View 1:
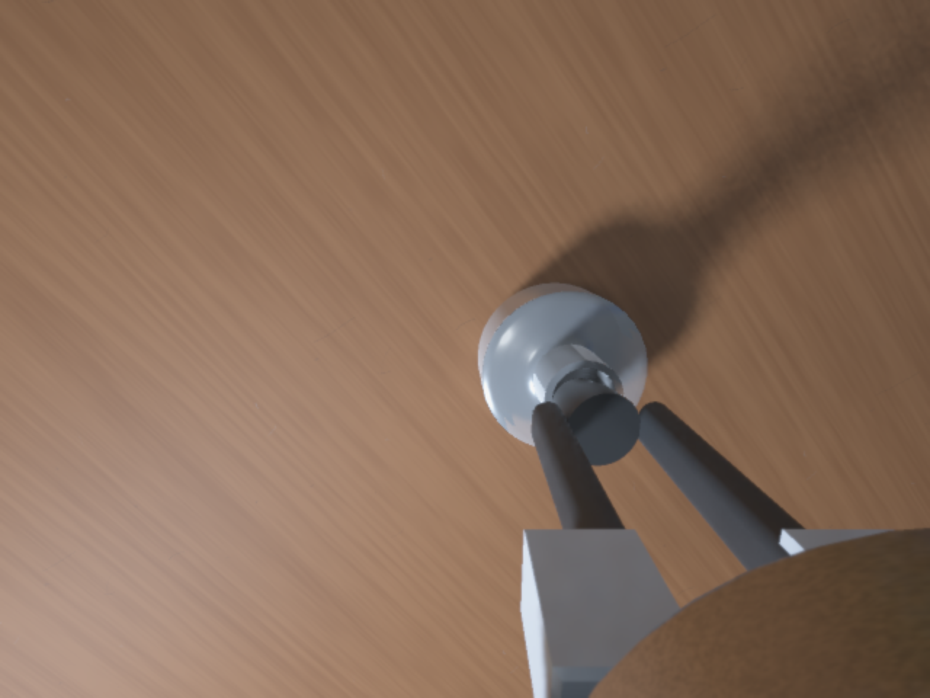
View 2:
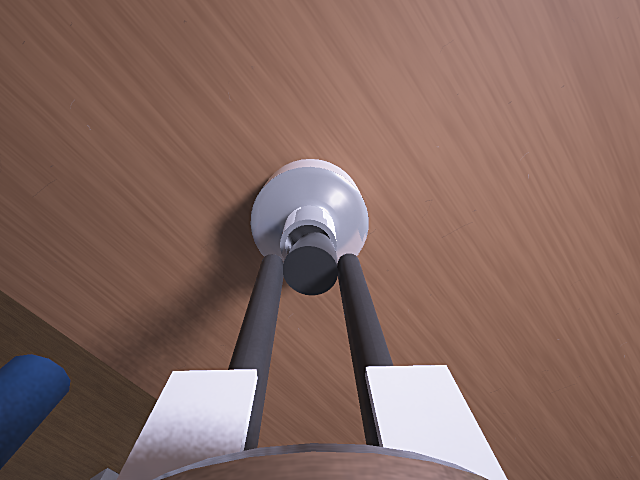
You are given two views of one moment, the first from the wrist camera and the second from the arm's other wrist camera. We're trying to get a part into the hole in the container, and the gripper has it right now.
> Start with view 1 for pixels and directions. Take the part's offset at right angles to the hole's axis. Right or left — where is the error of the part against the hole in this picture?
Left
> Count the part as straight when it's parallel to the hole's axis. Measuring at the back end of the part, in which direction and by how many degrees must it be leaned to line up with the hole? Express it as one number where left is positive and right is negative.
+5°
